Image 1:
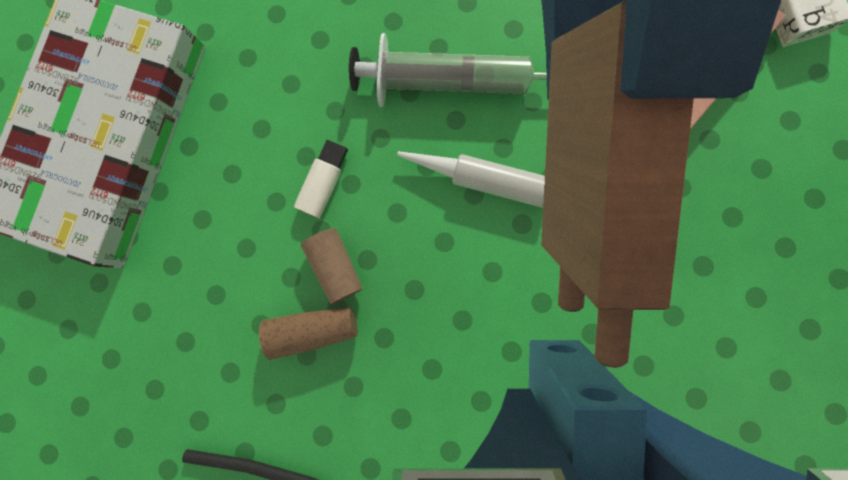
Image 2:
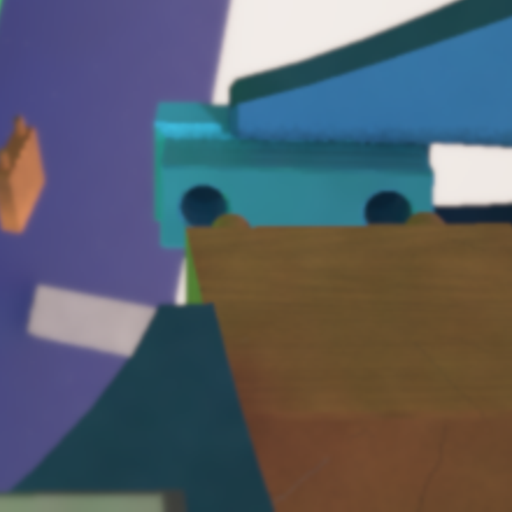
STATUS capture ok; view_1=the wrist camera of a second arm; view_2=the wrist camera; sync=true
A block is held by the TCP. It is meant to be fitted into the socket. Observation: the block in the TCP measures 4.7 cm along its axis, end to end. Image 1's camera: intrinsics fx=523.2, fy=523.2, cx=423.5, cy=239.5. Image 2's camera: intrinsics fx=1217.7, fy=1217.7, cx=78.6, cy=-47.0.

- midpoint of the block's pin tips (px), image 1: (588, 332)
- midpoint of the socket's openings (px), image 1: (578, 367)
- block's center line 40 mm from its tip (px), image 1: (607, 76)
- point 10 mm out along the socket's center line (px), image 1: (580, 310)
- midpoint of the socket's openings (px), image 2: (295, 211)
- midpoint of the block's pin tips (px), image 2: (326, 230)
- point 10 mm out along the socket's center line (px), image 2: (300, 244)
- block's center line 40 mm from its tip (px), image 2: (427, 421)
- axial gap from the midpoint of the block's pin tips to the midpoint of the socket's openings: 7 mm
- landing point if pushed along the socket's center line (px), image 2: (321, 208)
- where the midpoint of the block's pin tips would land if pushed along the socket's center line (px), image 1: (586, 373)
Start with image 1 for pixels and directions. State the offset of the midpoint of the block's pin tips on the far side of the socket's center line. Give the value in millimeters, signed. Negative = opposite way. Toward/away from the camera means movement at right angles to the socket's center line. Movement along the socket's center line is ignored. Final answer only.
-3
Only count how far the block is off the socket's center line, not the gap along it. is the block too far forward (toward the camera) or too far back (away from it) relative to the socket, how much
too far forward, 3 mm
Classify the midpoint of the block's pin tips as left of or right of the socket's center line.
right
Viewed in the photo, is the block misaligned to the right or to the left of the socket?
Right
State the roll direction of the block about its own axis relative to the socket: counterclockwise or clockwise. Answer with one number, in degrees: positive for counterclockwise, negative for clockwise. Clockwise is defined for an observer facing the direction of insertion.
0
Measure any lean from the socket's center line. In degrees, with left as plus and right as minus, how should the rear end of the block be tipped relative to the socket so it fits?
+2°
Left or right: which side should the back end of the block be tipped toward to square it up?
Left
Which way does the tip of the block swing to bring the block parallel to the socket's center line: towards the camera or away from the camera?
towards
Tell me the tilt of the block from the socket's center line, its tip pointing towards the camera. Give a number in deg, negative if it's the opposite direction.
-7
